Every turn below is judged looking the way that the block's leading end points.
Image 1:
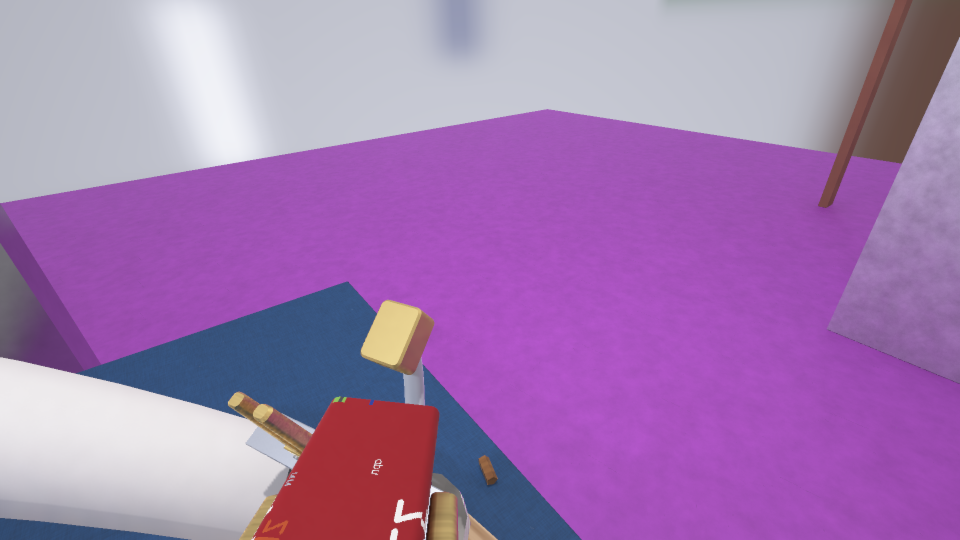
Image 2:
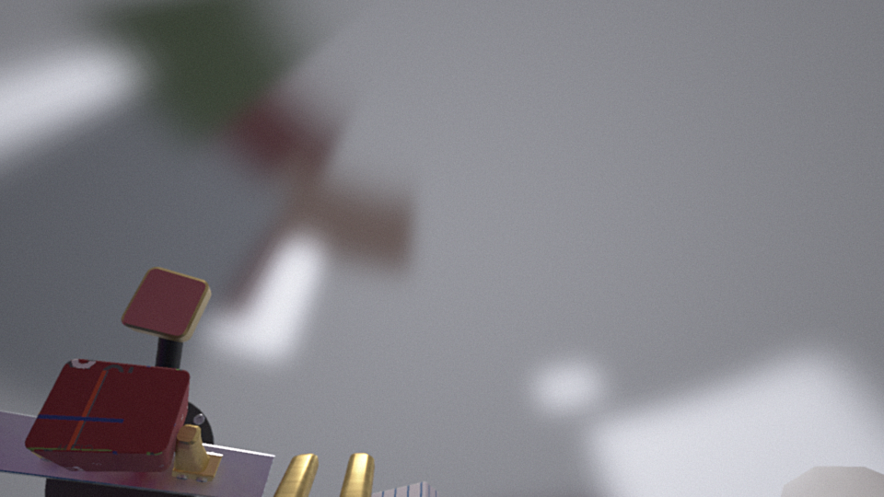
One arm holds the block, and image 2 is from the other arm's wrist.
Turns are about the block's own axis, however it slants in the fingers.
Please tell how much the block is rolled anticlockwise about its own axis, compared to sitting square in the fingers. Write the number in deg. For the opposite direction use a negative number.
-7.1
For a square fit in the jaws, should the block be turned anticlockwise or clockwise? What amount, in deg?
anticlockwise, 7.1°
